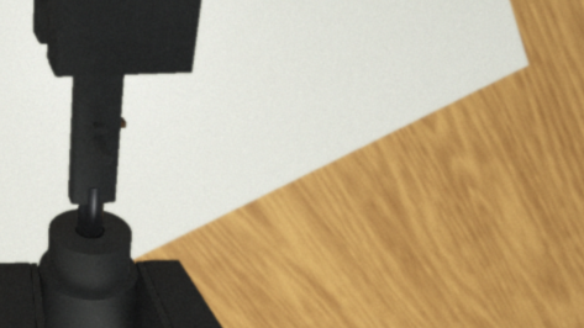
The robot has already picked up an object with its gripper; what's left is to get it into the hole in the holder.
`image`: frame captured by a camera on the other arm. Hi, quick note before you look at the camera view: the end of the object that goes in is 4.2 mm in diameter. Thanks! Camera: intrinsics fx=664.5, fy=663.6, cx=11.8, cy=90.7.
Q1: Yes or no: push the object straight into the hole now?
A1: Yes. It's lined up and straight, so slide it straight in.

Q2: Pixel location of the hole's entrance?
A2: (90, 230)

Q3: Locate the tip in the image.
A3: (89, 229)

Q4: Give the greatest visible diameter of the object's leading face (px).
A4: 25 px

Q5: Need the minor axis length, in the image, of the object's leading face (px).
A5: 14 px

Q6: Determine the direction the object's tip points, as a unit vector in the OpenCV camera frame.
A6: [0.00, 0.93, 0.36]

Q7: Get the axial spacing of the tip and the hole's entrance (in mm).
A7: 0.2 mm

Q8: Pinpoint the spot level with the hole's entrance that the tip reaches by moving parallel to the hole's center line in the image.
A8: (89, 230)

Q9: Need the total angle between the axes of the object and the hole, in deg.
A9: 0°
